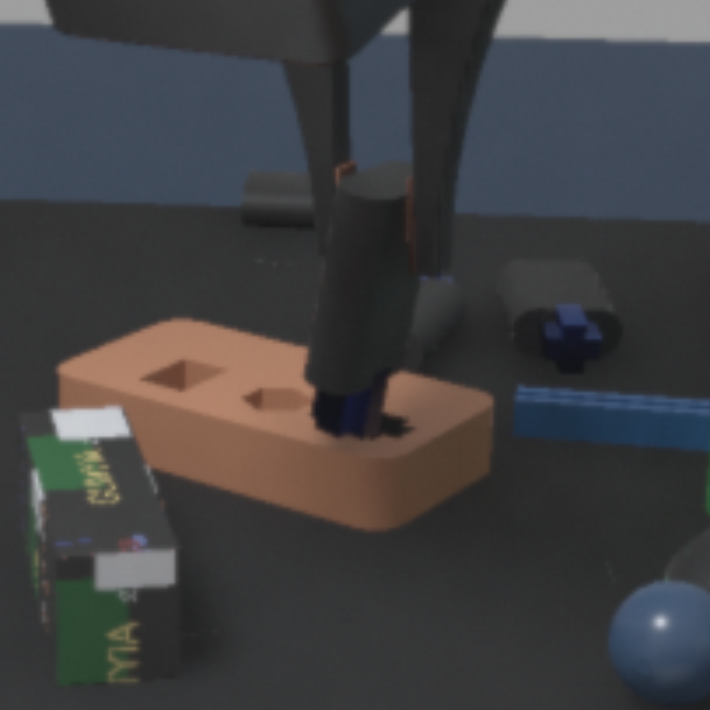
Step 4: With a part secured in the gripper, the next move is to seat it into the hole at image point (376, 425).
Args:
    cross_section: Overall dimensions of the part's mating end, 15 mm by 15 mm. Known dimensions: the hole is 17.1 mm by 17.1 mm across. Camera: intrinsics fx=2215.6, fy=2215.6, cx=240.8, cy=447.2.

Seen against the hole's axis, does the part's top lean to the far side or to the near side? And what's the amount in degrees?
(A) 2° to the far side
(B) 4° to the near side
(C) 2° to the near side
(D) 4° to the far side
B
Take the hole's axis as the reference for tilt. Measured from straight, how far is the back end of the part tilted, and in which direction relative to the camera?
4°, toward the camera
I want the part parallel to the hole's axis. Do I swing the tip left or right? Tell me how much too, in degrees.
Right, 8°
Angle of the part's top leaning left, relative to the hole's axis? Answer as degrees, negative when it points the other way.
-8
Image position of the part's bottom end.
(344, 425)
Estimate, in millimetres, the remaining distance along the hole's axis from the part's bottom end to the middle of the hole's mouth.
3.8 mm
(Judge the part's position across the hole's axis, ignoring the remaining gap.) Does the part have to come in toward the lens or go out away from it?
out
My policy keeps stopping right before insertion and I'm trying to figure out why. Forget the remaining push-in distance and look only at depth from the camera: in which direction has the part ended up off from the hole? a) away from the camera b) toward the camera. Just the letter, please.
b
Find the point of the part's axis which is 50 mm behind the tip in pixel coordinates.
(381, 225)
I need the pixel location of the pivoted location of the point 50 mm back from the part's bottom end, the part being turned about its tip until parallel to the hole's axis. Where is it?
(351, 217)
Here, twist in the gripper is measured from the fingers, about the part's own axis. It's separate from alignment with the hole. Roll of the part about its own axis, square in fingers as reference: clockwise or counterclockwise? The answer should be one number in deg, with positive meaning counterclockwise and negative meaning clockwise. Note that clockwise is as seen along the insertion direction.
0
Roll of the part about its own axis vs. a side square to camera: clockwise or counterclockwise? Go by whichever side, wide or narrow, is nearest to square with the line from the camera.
Clockwise
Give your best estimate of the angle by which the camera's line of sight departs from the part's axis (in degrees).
65°
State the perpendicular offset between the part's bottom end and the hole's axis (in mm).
13.1 mm
